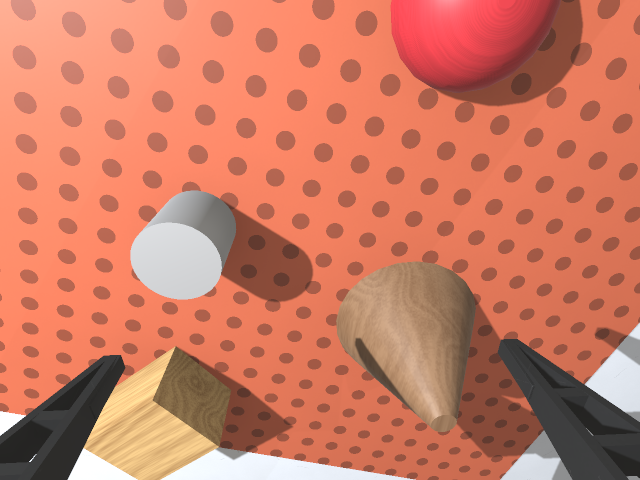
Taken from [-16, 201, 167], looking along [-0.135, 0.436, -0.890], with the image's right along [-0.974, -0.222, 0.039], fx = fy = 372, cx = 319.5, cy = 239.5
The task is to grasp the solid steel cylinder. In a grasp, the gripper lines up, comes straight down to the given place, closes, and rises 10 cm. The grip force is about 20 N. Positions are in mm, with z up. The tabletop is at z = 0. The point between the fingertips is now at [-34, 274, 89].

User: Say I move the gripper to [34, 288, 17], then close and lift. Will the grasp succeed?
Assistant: Yes.

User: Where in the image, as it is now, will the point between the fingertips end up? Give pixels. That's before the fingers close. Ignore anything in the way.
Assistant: [151, 236]

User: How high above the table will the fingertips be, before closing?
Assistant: 17 mm
